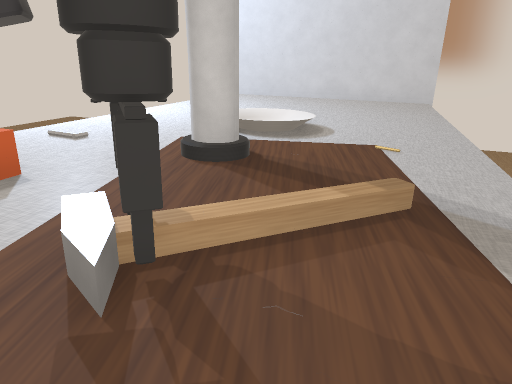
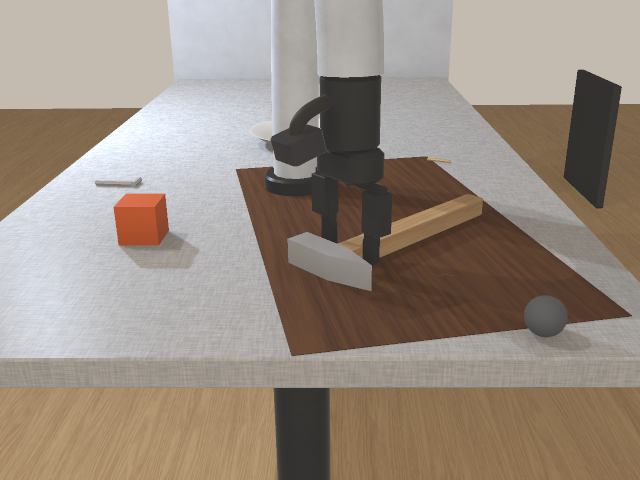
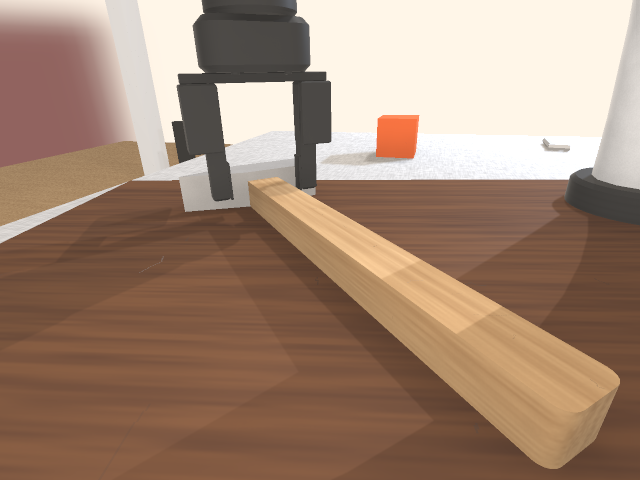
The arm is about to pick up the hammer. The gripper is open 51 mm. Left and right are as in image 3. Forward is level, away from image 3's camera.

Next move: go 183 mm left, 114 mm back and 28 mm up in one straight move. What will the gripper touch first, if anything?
The hammer
